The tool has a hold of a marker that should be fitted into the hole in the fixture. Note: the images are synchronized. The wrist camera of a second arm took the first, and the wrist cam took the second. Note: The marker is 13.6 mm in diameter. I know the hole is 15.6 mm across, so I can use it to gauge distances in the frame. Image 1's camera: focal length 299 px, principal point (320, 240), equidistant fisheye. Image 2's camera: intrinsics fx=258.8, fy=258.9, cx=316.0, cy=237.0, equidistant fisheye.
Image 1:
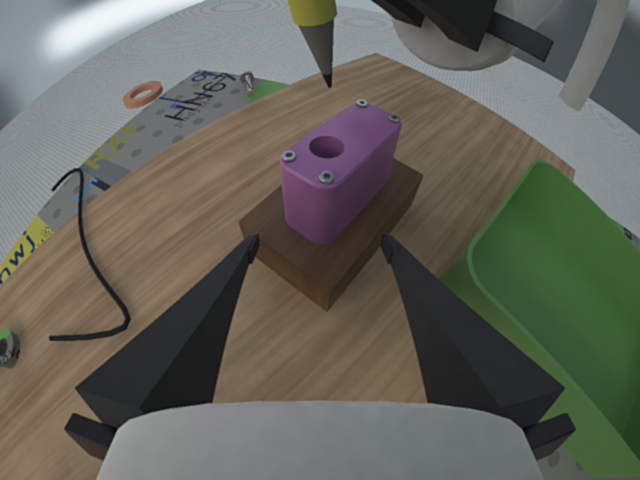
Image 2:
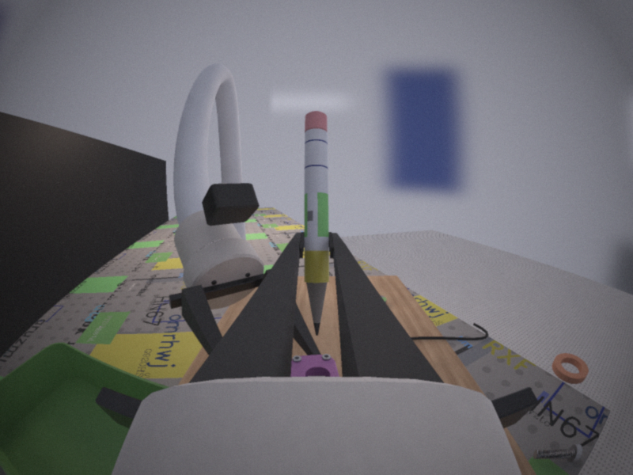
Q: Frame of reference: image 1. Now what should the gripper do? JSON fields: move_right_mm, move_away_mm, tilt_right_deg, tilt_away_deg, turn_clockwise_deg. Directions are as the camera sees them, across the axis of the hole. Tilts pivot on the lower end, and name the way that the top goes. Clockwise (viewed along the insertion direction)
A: {"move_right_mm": 0.2, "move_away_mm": 0.9, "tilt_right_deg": 11, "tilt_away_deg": 13, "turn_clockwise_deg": 0}
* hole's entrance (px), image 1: (326, 146)
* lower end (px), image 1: (329, 86)
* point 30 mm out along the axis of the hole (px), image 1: (330, 85)
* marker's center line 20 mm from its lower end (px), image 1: (320, 42)
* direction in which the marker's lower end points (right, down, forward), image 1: [0.17, 0.34, 0.92]
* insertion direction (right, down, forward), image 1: [-0.03, 0.54, 0.84]
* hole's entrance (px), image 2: (317, 374)
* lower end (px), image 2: (316, 335)
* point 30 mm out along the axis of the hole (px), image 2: (317, 336)
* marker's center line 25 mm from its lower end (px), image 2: (316, 291)
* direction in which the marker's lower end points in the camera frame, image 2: [0.00, 1.00, -0.07]
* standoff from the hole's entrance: 30.0 mm
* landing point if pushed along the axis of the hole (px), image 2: (316, 373)
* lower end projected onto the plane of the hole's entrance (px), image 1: (326, 147)
